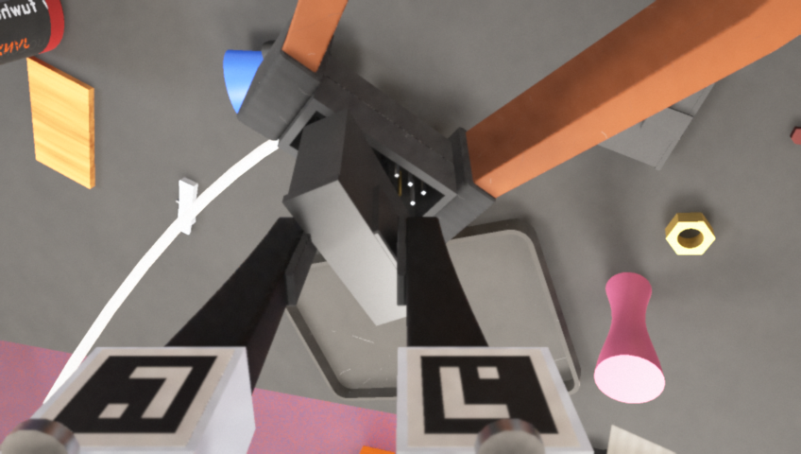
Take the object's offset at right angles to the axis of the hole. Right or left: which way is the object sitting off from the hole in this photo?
left

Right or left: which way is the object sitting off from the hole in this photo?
left

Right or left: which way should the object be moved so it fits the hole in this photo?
right

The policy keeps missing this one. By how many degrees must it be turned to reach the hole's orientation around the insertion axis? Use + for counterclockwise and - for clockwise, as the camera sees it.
27°

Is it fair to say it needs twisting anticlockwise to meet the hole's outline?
Yes

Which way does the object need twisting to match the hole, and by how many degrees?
Counterclockwise, 27°

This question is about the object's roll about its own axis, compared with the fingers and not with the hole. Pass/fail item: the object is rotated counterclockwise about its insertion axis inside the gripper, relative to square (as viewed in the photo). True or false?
True

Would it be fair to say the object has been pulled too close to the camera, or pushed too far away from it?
pushed
